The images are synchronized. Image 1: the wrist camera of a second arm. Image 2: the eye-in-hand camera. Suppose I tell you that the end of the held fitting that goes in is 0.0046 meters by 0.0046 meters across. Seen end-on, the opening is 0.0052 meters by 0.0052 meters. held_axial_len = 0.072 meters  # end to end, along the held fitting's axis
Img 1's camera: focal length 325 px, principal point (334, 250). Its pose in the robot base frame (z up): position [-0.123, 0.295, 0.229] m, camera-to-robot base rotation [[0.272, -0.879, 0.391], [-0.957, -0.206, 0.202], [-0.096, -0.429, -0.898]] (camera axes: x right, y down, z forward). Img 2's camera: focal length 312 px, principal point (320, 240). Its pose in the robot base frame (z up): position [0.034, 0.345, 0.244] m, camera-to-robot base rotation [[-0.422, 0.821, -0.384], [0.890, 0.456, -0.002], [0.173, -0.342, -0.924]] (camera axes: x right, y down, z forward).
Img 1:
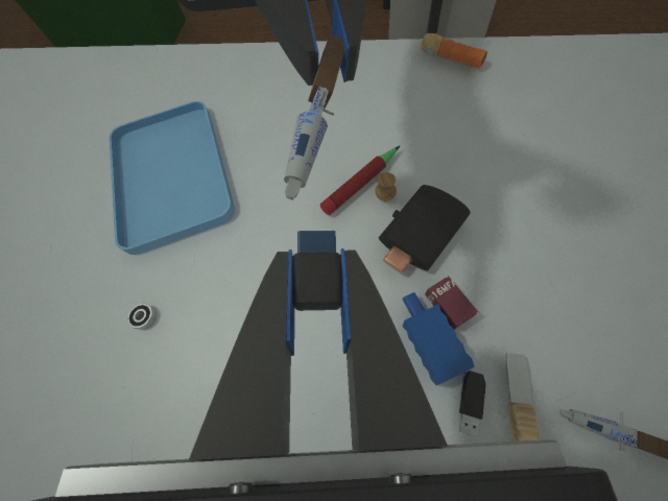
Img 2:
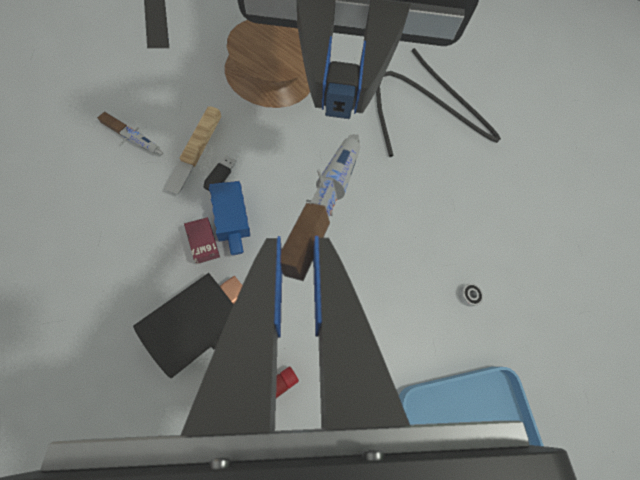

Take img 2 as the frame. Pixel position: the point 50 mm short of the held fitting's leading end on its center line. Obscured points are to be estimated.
(314, 221)

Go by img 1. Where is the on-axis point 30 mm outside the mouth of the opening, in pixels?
(315, 159)

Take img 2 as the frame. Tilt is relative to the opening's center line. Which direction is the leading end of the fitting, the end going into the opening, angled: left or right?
right

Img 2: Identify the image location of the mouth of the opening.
(339, 106)

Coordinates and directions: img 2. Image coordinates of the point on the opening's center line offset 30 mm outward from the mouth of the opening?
(332, 152)

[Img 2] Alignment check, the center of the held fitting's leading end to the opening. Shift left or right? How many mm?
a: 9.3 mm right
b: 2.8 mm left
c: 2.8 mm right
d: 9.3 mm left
d

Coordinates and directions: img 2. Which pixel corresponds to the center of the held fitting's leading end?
(356, 136)

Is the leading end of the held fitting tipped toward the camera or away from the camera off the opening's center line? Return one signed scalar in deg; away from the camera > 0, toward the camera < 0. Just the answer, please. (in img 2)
0.6

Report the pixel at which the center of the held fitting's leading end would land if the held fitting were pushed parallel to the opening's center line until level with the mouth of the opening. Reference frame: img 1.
(289, 239)

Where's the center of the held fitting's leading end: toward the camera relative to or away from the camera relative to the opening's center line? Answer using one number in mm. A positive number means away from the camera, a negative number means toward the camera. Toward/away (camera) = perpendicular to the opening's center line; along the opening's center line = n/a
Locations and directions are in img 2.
2.8

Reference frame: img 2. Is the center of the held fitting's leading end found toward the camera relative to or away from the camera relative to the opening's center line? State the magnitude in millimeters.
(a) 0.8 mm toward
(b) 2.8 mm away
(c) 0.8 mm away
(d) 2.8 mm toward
b

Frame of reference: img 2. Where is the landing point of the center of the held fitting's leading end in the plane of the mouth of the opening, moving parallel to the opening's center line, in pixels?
(358, 113)

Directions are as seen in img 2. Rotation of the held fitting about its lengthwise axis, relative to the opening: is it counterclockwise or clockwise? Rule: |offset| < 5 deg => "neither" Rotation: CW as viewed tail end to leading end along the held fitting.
counterclockwise

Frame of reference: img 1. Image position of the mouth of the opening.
(316, 236)

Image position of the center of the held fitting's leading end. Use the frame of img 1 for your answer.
(290, 197)

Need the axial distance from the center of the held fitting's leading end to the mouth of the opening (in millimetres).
15.8 mm

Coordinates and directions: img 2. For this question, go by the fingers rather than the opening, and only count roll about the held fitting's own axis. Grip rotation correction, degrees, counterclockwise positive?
-16.7°

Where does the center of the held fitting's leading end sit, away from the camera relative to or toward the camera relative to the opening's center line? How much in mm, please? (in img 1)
away, 2.8 mm

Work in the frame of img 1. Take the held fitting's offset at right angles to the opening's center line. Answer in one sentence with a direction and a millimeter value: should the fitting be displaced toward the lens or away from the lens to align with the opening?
It should be displaced 2.8 mm toward the lens.

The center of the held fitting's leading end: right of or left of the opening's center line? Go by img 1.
left

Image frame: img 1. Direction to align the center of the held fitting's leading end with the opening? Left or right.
right
